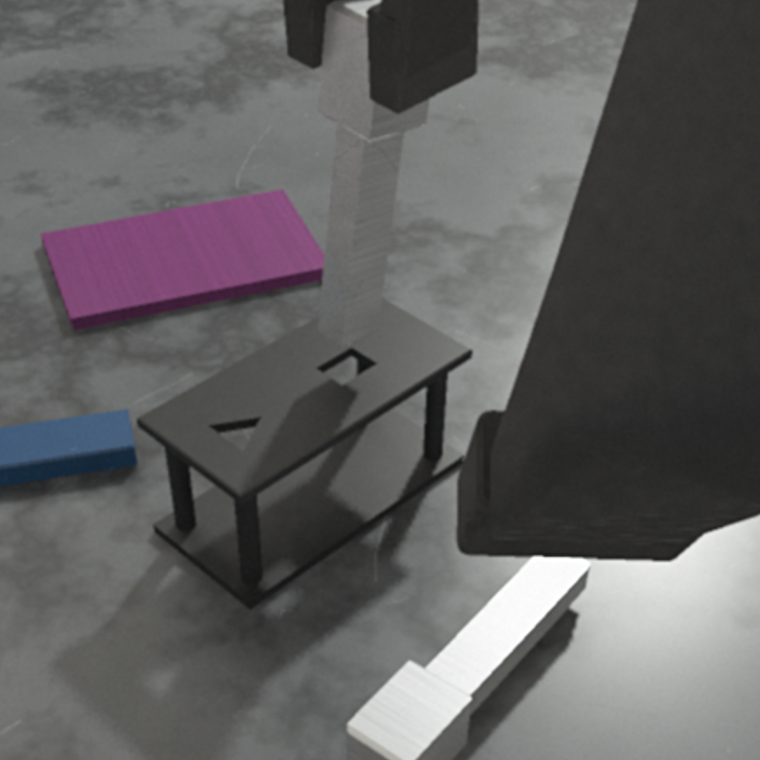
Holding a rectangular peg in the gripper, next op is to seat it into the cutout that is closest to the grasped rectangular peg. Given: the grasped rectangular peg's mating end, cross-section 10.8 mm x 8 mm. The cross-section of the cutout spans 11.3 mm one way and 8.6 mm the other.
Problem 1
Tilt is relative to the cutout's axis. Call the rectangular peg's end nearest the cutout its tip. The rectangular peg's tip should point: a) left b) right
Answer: b
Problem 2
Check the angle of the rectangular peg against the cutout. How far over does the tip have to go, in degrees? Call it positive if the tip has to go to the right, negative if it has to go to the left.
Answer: +6°
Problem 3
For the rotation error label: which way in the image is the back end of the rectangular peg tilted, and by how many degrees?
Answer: Right, 6°
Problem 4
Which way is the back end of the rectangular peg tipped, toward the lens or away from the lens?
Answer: Away from the lens
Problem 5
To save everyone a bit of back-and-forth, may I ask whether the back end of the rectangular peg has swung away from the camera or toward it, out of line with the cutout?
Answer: Away
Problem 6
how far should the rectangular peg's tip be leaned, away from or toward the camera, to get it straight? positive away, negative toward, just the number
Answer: +3°
